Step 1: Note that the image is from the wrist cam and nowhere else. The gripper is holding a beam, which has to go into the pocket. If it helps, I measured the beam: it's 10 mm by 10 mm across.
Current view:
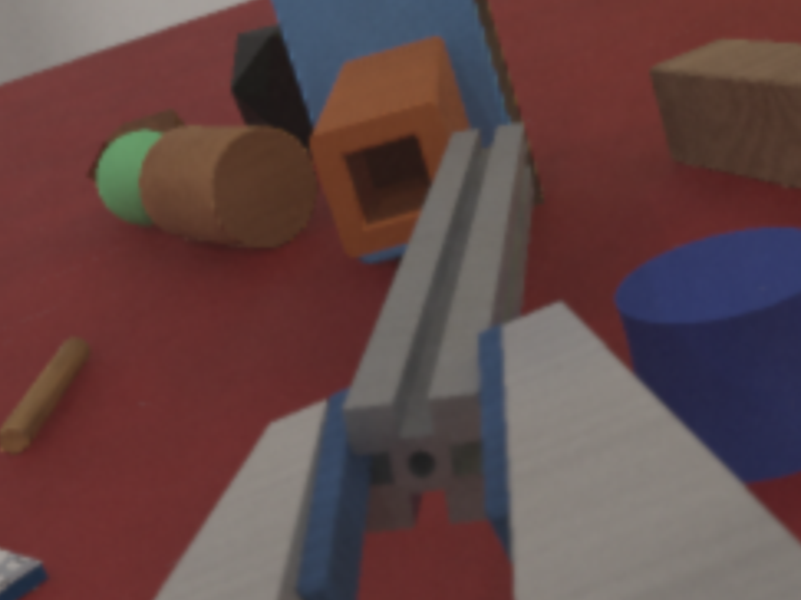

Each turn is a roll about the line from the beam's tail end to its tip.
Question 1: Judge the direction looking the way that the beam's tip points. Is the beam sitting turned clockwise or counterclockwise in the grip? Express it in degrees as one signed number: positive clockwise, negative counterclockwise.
15
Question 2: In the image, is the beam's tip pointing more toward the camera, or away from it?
Away
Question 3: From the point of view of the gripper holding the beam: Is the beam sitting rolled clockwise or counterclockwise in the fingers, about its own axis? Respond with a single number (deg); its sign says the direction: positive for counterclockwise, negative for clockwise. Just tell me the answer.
-15
